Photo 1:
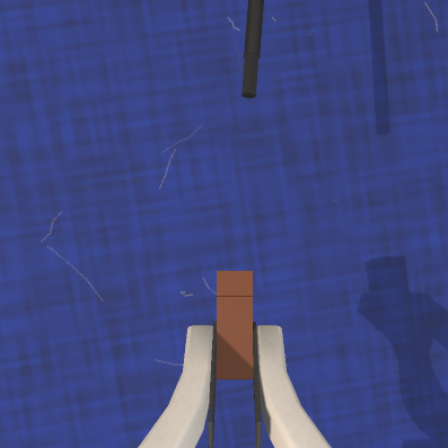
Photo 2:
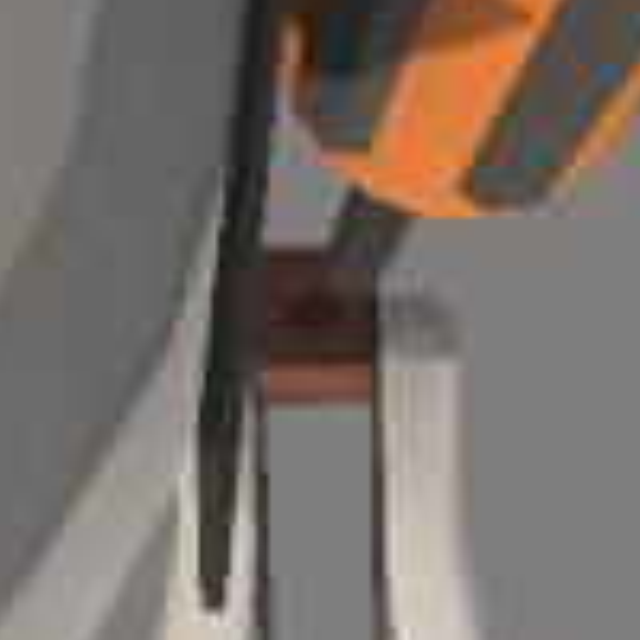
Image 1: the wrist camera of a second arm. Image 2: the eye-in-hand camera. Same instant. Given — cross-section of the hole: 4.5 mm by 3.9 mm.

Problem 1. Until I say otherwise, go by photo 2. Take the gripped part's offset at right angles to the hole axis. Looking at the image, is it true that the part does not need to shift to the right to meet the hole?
Yes

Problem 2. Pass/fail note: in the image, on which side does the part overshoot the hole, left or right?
Right

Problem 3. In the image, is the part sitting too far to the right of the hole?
Yes

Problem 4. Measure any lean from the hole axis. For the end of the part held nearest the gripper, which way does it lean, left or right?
right

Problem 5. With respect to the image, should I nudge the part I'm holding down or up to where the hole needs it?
up
